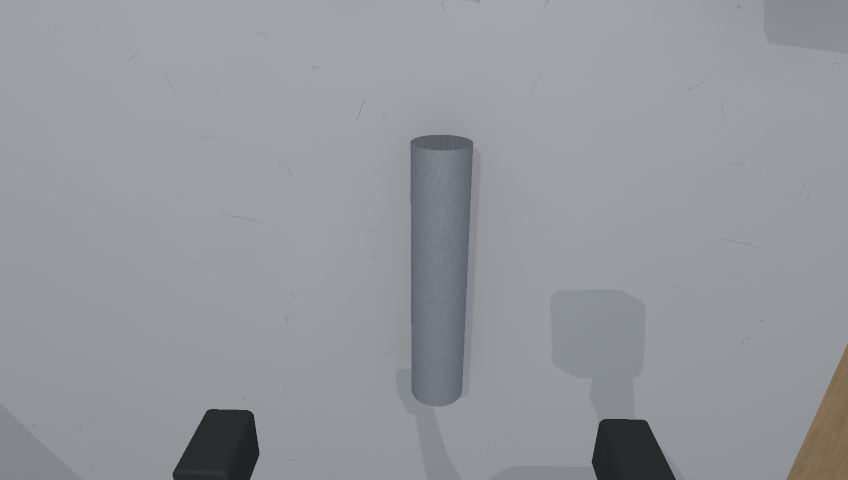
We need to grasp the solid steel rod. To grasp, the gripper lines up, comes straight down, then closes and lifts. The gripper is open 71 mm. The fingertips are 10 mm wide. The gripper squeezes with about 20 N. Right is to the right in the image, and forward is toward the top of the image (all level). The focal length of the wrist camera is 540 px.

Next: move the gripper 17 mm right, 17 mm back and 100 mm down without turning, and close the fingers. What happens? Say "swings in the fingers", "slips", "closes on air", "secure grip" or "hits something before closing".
secure grip

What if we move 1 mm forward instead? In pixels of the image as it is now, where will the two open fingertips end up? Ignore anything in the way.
[256, 428] and [595, 437]
